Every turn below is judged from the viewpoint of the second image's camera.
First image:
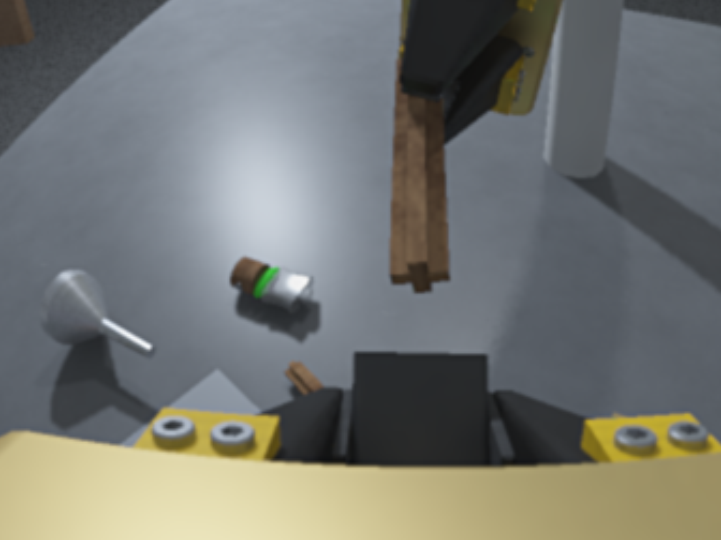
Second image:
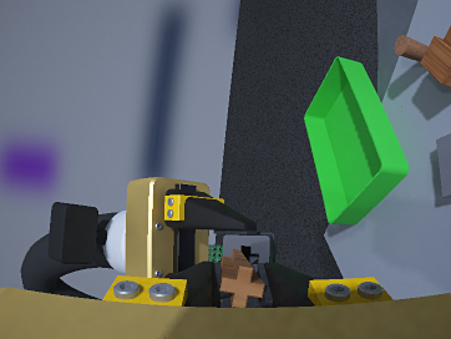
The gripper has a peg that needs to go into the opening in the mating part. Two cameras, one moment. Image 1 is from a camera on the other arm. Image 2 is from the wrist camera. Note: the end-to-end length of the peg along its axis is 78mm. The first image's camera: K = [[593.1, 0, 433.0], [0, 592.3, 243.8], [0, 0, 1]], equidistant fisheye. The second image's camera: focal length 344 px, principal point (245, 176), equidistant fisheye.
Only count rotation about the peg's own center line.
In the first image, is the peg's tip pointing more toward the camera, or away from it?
Toward

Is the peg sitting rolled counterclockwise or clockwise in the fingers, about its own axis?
Clockwise

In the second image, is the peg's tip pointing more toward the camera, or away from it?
Away
